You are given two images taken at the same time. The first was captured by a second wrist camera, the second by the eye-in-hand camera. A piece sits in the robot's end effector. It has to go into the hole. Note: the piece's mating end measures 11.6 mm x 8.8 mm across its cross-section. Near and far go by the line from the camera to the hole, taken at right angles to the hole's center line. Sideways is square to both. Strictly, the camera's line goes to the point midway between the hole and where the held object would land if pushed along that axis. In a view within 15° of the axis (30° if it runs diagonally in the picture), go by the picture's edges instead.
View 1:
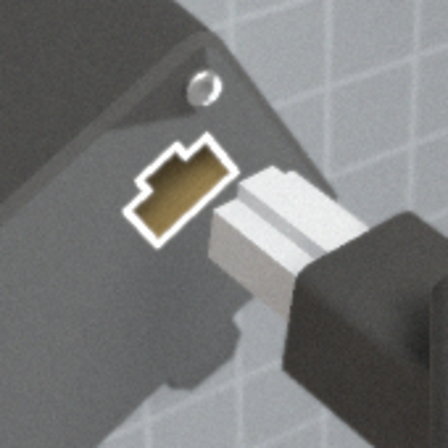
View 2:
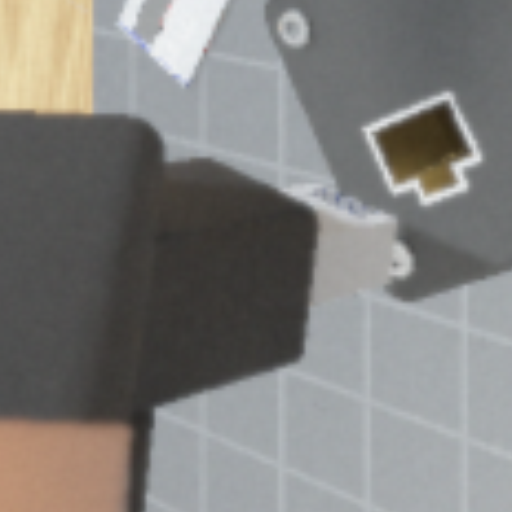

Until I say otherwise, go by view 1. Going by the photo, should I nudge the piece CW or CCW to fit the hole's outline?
Nudge it 33° CCW.

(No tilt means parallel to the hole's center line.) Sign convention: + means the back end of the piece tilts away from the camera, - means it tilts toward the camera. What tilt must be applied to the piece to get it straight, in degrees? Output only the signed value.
-12

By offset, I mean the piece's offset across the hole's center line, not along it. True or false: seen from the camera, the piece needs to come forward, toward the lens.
False

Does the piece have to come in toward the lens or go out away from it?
out

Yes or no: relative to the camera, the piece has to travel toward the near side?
No

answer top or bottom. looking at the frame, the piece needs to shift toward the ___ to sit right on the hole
bottom
